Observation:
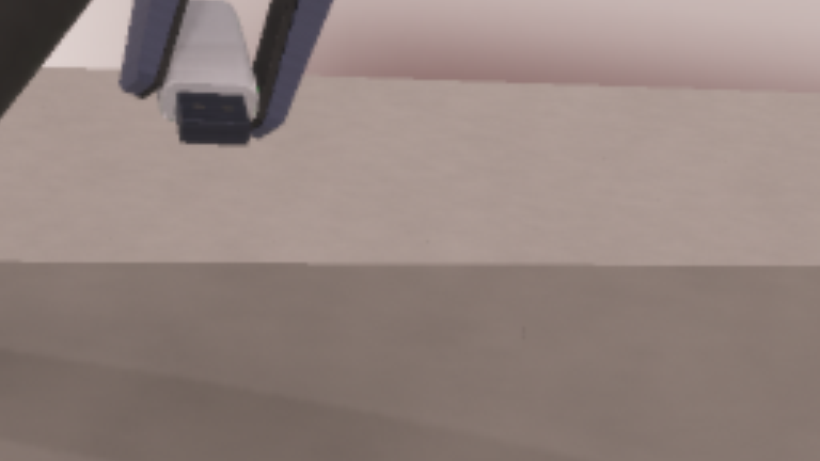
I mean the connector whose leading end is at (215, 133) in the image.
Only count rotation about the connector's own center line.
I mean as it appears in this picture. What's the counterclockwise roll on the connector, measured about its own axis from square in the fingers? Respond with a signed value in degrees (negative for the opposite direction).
17
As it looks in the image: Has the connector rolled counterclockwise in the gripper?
Yes
